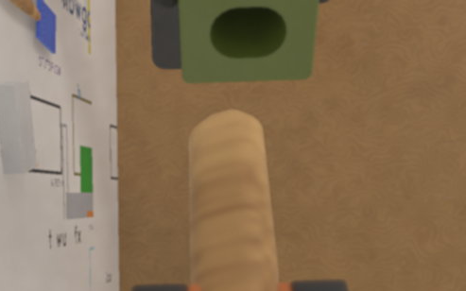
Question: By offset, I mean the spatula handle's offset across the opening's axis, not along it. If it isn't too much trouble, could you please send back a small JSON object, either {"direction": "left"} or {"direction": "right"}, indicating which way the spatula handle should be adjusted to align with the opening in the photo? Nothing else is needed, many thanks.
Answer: {"direction": "right"}
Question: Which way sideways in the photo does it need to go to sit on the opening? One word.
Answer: right
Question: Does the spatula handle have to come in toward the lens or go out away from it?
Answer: in
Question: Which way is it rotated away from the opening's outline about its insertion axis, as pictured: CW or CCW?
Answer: CCW
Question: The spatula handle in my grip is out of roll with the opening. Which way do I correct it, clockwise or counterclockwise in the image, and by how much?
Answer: Clockwise, by 18°.
